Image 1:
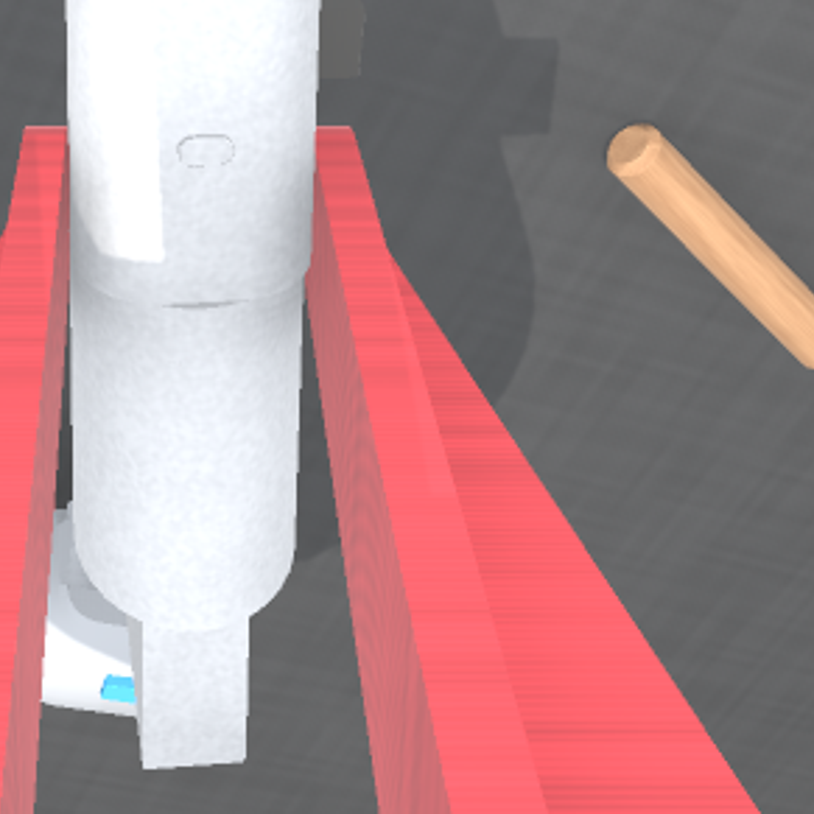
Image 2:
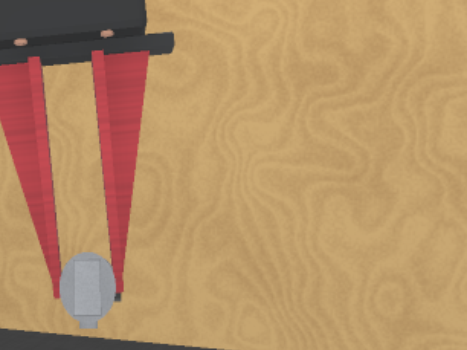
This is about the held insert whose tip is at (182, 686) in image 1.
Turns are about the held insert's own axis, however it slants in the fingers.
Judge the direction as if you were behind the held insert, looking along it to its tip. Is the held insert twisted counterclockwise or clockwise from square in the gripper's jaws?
counterclockwise

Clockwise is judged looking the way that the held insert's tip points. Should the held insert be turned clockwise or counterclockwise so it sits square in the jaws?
clockwise

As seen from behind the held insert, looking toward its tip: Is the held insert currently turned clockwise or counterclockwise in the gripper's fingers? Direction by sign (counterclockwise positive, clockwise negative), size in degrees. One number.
+5

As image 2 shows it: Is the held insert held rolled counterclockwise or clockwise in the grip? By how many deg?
clockwise, 5°
